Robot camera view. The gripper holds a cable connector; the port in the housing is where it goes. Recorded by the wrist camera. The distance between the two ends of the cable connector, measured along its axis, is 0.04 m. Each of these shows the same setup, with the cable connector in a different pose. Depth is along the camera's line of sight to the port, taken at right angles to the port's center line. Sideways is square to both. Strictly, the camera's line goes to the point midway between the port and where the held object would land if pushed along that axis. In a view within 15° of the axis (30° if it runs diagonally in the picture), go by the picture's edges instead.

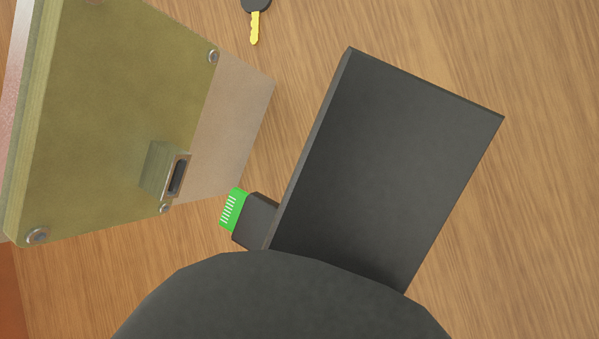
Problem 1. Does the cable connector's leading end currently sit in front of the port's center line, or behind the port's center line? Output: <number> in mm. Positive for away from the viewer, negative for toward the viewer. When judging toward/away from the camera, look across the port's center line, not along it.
+2.2
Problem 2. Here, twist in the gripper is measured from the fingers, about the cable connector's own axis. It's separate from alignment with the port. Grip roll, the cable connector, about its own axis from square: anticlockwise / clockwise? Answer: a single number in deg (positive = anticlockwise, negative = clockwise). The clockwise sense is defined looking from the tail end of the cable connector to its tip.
0.0
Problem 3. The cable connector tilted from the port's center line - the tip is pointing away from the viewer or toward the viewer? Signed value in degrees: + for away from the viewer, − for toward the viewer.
-2.1
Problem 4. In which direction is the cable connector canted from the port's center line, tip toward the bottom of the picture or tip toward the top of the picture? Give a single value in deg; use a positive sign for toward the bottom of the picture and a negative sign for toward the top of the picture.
+1.1
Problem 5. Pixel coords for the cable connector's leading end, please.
(227, 205)
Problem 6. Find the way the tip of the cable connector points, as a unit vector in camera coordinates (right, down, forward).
[-0.87, -0.42, 0.27]
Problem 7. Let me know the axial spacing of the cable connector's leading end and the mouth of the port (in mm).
28.7 mm

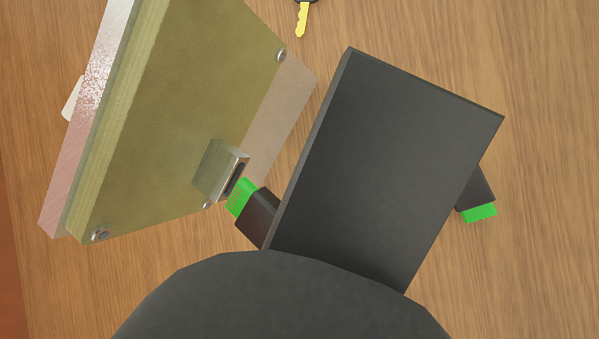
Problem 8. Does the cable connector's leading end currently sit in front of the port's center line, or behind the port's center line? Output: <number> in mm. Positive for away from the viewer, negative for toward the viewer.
-2.5
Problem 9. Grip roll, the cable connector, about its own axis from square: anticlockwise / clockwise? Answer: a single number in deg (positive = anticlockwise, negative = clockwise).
+16.9
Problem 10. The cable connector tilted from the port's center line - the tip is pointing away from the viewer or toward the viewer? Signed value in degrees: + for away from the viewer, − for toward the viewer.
-5.3
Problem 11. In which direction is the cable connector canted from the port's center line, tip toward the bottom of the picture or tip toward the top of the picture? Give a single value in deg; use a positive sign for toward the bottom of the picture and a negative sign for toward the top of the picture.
-6.7
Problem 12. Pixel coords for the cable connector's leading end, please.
(234, 191)
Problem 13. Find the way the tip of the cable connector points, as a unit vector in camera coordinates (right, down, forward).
[-0.74, -0.65, 0.19]
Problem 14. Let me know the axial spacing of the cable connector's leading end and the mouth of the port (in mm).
5.0 mm

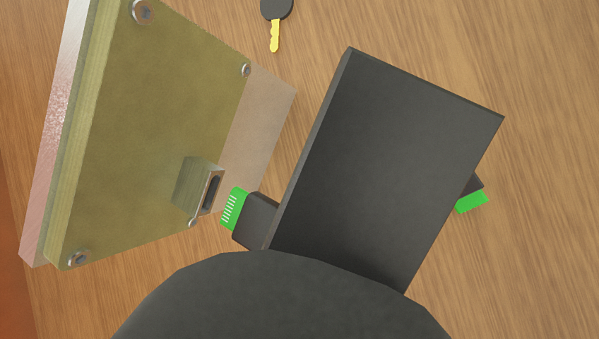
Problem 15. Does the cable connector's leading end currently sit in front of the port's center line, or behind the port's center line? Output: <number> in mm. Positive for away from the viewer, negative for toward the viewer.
0.0
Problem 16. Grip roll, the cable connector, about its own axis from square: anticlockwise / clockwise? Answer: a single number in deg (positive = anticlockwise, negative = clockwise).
0.0
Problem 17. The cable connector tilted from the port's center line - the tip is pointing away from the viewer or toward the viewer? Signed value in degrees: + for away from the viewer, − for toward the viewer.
0.0
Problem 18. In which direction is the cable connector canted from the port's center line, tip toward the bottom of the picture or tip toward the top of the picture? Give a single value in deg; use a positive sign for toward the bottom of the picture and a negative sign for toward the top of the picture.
0.0
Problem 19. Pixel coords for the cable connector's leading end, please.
(228, 205)
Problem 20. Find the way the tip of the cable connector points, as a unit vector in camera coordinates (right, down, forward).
[-0.85, -0.42, 0.31]
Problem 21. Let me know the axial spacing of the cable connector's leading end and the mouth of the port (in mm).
10.8 mm

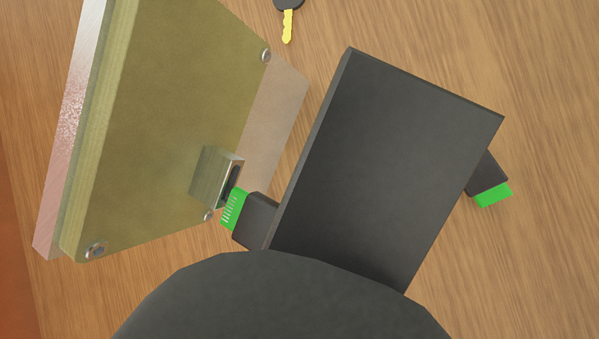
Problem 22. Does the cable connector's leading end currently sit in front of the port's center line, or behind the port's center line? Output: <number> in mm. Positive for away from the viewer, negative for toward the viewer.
+4.7
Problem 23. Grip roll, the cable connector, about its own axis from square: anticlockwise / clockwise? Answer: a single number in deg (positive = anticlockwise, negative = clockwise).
0.0
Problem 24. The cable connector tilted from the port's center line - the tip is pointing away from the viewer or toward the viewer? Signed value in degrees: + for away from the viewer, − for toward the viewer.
0.0
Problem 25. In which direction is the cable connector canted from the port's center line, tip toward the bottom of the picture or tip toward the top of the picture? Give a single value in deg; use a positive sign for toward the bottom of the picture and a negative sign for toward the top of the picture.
0.0
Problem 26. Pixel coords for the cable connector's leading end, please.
(228, 205)
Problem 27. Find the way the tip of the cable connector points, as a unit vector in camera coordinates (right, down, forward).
[-0.85, -0.42, 0.31]
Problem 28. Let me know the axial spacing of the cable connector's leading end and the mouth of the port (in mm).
2.3 mm

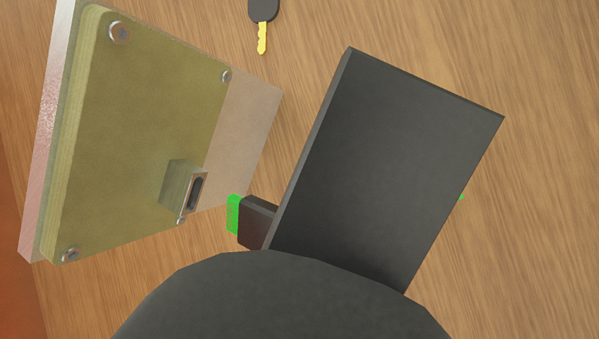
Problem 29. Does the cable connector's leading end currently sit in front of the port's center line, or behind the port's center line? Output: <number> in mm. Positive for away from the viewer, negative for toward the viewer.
-1.1
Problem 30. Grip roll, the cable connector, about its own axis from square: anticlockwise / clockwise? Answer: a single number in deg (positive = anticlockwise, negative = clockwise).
+14.3
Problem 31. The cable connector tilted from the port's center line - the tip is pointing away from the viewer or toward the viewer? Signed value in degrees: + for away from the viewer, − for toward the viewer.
+12.3
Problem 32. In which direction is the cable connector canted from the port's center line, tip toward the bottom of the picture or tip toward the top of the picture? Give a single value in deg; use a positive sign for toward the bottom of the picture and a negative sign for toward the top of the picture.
+3.9
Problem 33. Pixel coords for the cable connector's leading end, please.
(230, 212)
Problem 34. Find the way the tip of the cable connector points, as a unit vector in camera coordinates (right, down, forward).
[-0.84, -0.27, 0.47]
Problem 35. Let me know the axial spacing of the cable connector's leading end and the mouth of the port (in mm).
22.2 mm

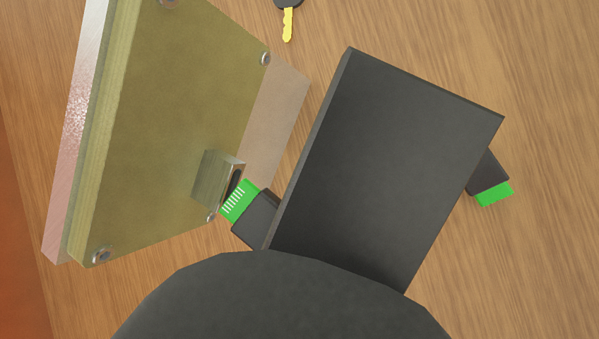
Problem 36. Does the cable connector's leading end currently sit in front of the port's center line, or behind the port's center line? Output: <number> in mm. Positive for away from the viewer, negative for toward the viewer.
-5.7
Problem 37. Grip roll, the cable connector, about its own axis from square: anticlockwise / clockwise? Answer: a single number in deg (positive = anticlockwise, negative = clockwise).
+1.4
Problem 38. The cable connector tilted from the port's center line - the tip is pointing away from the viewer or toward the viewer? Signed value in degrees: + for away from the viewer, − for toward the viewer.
-18.5
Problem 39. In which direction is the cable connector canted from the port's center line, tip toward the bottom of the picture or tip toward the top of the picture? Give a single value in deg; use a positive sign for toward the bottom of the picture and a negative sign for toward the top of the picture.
-9.7
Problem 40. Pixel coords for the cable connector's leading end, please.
(232, 194)
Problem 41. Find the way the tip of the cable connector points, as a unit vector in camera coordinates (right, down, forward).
[-0.77, -0.64, 0.03]
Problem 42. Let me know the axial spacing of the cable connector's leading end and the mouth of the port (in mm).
4.9 mm

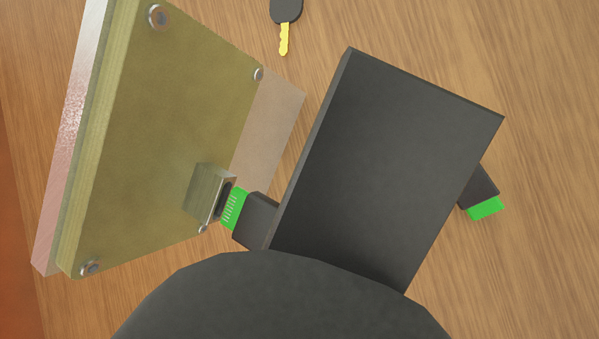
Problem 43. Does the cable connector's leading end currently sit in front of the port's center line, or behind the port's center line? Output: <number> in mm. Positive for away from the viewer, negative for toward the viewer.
+0.2
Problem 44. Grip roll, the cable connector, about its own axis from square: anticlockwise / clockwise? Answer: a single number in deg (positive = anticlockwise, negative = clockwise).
0.0
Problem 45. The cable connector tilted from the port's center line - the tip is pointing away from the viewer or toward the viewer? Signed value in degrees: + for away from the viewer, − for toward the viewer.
-0.1
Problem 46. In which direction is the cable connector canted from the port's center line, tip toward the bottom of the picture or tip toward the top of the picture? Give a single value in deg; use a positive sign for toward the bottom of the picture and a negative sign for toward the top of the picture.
0.0
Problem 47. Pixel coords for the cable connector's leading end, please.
(229, 204)
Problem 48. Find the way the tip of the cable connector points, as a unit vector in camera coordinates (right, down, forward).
[-0.85, -0.43, 0.32]
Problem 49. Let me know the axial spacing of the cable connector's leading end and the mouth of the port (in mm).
3.9 mm
